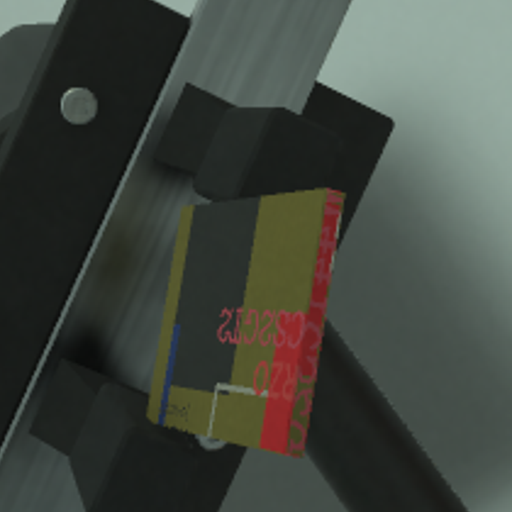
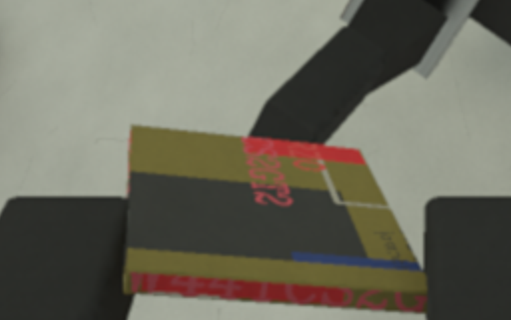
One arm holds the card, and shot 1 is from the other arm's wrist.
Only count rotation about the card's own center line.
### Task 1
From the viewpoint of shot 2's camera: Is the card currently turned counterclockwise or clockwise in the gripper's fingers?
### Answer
Clockwise
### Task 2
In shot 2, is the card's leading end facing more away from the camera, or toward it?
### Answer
Away
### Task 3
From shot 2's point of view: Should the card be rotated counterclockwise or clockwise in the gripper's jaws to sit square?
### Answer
Counterclockwise
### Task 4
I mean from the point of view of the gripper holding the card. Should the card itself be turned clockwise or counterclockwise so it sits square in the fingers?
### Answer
Counterclockwise
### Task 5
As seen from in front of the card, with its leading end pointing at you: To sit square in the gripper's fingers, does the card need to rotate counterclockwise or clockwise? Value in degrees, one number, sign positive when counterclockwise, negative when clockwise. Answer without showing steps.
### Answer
-11
